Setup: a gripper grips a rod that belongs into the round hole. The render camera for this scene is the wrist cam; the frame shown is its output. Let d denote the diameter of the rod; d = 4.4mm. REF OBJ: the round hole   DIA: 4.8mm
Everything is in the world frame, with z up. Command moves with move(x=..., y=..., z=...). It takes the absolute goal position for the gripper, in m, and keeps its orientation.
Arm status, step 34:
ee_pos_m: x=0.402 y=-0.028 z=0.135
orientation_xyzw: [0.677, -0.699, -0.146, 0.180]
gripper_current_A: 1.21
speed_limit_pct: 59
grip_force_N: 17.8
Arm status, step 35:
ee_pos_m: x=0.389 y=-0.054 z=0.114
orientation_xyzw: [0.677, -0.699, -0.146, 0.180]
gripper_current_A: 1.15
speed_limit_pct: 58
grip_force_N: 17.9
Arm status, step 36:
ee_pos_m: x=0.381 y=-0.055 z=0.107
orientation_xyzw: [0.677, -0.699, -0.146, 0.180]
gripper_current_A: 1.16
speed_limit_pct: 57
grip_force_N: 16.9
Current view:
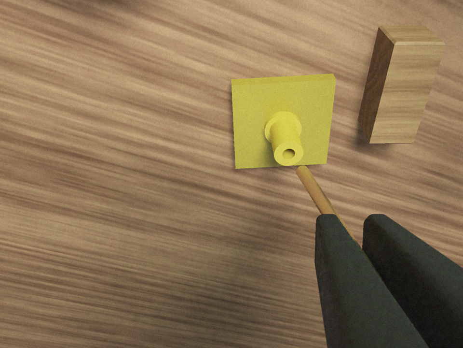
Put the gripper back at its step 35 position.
move(x=0.389, y=-0.054, z=0.114)
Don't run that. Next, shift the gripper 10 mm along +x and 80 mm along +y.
move(x=0.391, y=0.025, z=0.107)
